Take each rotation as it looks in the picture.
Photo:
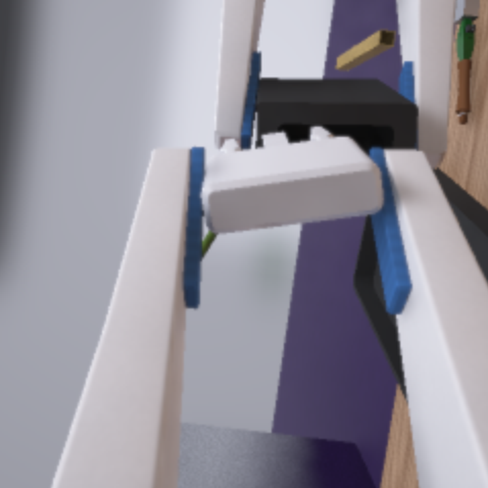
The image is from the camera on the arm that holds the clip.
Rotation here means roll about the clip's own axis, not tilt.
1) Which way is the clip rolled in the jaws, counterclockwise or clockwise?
Counterclockwise
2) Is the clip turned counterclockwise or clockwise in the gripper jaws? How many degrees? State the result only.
Counterclockwise, 9°
